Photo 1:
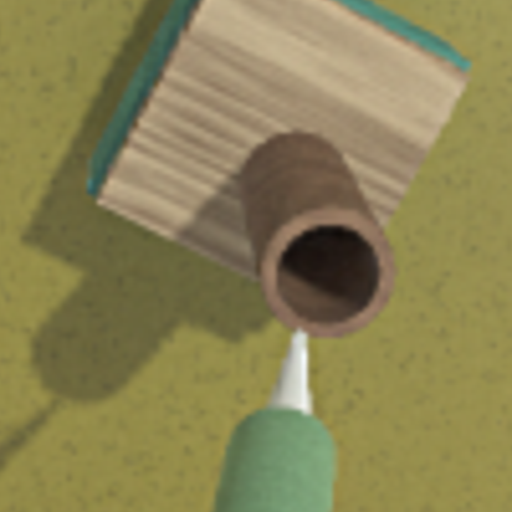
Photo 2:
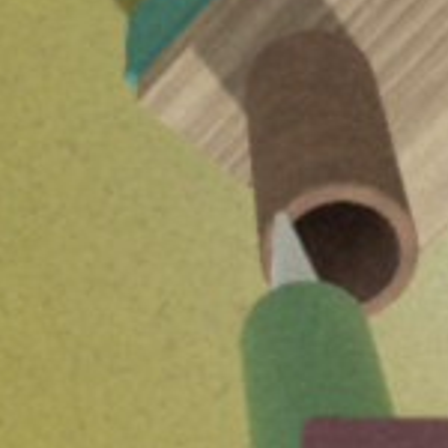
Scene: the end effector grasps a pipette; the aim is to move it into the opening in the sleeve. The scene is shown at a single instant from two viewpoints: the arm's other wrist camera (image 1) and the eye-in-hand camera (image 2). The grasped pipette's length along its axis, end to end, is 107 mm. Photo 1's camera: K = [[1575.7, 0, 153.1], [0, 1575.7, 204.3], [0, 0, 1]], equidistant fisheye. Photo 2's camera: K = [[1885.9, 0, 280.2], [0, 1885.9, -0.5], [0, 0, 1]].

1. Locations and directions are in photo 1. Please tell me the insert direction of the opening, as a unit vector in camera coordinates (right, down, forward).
[-0.01, -0.27, 0.96]
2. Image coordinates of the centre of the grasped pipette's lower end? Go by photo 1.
x=299, y=335
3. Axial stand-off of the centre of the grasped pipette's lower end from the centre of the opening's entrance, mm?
1.6 mm
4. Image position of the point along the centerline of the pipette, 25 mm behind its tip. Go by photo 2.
x=295, y=290
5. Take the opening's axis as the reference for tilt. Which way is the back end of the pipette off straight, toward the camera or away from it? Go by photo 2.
Toward the camera, by 9.0°.
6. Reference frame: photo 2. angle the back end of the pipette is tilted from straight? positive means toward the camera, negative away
+9.0°
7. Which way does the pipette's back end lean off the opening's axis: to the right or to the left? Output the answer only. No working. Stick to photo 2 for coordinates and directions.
Right
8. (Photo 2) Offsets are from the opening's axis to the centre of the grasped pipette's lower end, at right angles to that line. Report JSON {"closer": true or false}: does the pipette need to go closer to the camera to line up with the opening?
{"closer": false}
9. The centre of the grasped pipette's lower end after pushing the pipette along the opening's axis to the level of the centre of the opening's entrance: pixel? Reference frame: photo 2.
x=280, y=212
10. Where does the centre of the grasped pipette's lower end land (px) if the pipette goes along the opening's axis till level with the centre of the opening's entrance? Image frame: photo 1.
x=298, y=332
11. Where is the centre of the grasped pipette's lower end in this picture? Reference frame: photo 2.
x=281, y=218
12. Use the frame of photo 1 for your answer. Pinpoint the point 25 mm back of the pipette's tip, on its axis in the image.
x=288, y=405
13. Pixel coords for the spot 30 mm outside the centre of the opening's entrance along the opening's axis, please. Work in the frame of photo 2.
x=363, y=384
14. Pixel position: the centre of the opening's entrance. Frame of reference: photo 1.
x=328, y=275
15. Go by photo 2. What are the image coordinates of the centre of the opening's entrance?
x=340, y=255
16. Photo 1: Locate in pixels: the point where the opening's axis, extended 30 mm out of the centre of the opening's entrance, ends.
x=355, y=346
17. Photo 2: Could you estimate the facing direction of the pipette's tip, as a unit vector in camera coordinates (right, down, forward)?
[-0.06, -0.21, 0.98]
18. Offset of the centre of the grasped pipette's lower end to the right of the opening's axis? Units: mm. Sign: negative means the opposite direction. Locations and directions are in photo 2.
-6.7
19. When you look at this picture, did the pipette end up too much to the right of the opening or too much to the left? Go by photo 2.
left
